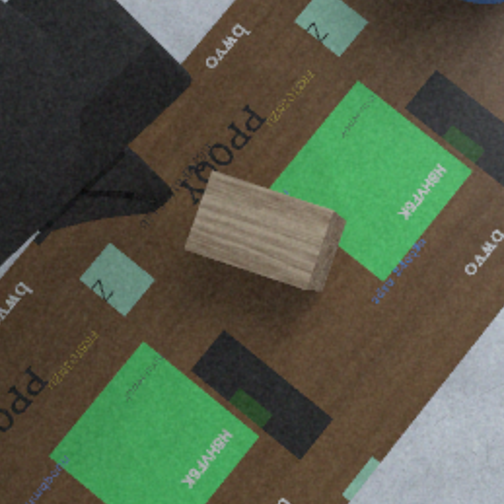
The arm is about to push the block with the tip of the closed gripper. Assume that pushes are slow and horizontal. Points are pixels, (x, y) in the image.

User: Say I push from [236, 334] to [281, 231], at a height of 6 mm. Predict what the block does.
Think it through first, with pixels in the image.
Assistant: In the image, it goes mostly up.
The center of mass is at [270, 234]. Projected to the push's height, it's at [278, 237].
The push's line passes through the center of mass.
Pushing up, through the center of mass, slides it with almost no turn.
Answer: It slides along with almost no turn.
